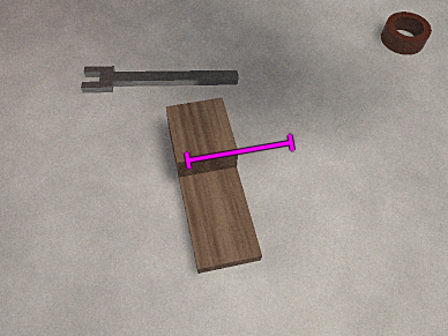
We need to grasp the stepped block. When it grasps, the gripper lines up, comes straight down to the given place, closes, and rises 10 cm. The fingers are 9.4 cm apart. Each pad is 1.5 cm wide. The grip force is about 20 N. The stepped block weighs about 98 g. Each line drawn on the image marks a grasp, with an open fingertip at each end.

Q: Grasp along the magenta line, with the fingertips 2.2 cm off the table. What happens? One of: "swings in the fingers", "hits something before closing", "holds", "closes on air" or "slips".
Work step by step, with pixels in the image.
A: Open fingertips: [187, 160] and [291, 142]
Way in: a finger hits the stepped block at [185, 144].
Answer: hits something before closing
